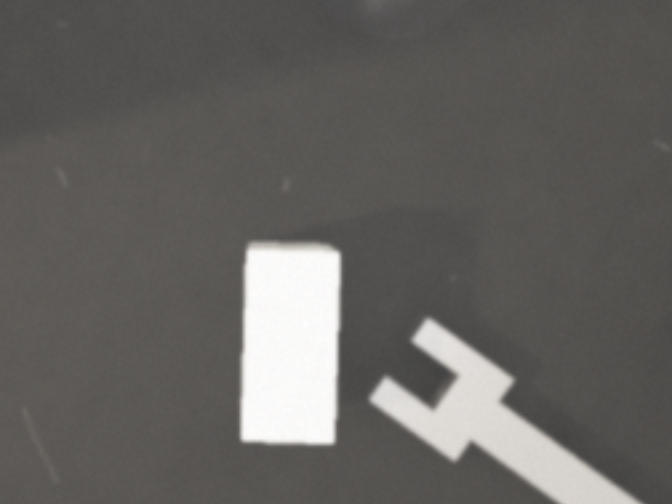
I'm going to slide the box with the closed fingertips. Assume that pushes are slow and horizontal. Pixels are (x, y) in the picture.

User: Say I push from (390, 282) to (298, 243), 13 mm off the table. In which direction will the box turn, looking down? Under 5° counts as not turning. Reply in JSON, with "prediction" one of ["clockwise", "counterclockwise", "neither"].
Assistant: {"prediction": "counterclockwise"}

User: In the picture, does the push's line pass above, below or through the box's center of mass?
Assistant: Above it

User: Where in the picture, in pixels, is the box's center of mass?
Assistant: (288, 334)
